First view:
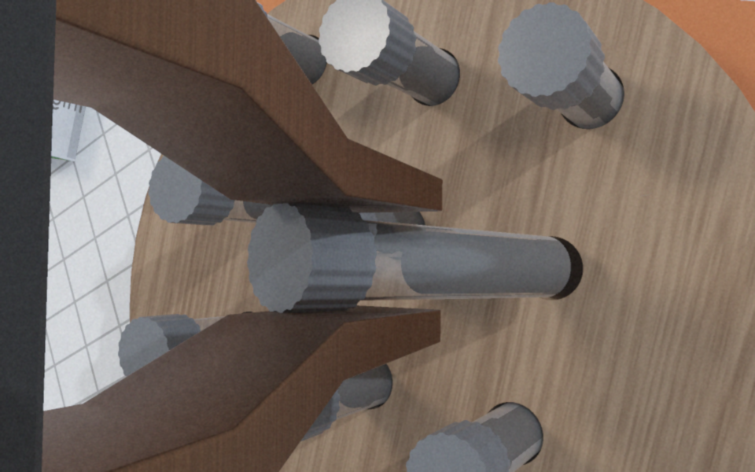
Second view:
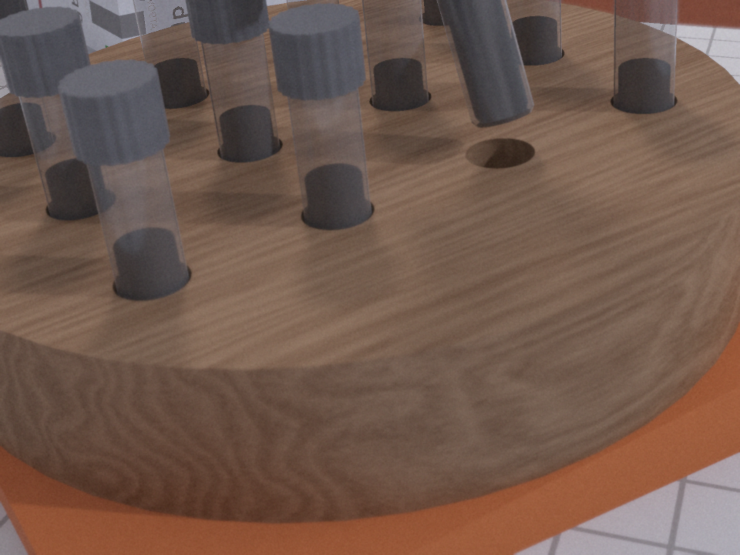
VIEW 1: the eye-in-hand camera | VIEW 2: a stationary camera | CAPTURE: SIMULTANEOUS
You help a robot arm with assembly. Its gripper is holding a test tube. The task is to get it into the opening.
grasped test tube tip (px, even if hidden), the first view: (546, 266)
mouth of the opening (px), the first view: (550, 268)
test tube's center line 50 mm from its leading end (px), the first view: (370, 260)
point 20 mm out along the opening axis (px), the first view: (523, 268)
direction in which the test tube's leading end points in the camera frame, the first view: [0.72, 0.05, 0.69]
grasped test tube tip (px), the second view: (503, 118)
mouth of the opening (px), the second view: (500, 153)
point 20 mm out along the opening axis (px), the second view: (495, 58)
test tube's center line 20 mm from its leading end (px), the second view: (476, 18)
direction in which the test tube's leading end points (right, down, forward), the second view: [0.29, 0.91, 0.28]
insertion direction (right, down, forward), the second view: [0.09, 0.85, 0.52]
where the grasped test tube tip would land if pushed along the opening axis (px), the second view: (505, 153)
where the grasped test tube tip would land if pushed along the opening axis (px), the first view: (555, 266)
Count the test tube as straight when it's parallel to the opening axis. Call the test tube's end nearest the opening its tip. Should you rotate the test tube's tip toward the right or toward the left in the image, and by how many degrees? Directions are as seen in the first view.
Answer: Toward the left, 18°
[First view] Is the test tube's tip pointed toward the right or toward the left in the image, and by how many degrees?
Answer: Toward the right, 18°
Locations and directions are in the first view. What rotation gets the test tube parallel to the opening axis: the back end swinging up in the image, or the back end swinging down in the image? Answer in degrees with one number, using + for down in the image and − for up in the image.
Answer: +1
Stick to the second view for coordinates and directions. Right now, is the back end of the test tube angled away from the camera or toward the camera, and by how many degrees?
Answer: Away from the camera, 13 degrees
